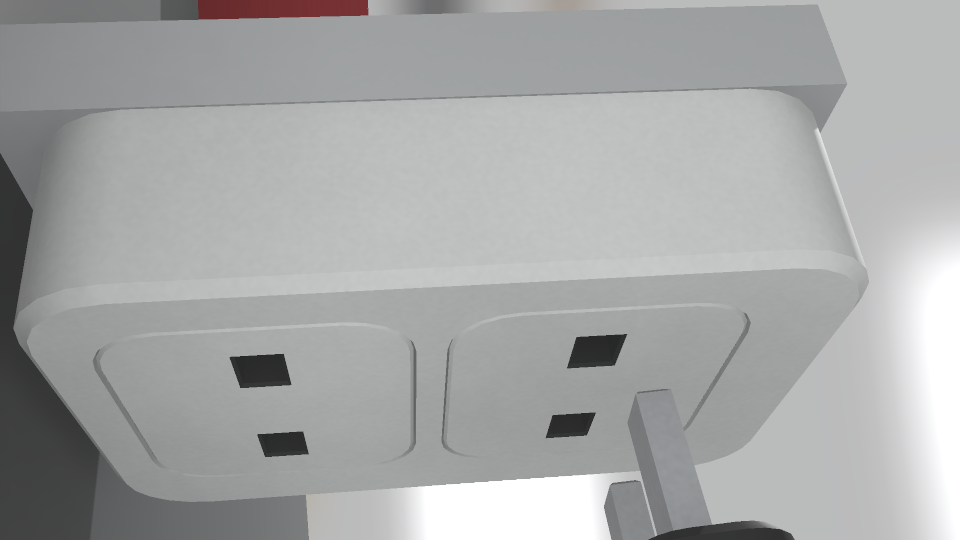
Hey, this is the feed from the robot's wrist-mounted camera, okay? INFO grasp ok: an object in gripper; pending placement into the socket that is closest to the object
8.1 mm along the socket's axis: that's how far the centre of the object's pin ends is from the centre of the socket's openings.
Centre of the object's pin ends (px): (633, 449)
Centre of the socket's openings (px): (582, 391)
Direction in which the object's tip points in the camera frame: [-0.14, -0.78, 0.61]
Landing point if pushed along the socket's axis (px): (622, 388)
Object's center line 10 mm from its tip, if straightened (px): (648, 532)
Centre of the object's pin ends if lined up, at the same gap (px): (592, 453)
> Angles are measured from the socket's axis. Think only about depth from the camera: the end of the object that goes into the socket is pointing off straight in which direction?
Away from the camera
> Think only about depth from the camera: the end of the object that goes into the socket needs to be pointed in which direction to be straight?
Toward the camera
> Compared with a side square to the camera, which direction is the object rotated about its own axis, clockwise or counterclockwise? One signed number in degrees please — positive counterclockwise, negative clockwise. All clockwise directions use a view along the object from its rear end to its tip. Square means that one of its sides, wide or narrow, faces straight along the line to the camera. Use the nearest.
-15
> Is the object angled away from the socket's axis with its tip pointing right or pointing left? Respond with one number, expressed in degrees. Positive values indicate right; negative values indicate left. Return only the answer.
-4
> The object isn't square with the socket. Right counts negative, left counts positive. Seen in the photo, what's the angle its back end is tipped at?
-4°
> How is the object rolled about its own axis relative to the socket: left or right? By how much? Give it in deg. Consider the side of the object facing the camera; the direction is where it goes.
Left, 1 degree
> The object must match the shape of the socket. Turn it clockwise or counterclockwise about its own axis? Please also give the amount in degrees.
Clockwise, 1 degree
